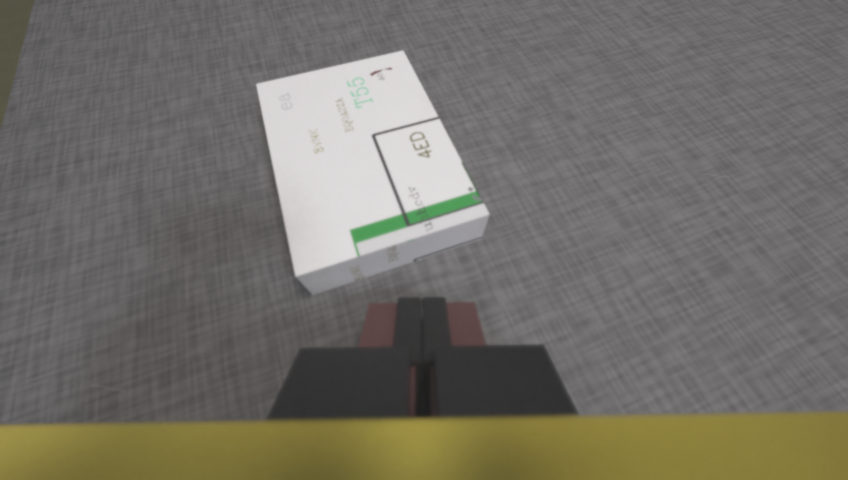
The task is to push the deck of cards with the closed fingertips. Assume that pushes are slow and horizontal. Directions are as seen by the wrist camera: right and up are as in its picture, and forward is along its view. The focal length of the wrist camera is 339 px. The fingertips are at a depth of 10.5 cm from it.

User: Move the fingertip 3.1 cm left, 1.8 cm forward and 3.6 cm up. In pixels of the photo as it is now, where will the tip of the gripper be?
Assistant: [337, 212]

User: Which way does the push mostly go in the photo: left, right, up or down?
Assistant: up

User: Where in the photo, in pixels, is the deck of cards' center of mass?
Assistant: [363, 158]

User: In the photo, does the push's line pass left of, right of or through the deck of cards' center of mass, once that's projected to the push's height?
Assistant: Left of it

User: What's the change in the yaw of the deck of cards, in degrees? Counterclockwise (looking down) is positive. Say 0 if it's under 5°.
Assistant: -21

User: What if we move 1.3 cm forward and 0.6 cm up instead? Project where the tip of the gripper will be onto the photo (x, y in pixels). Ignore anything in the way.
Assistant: [422, 298]
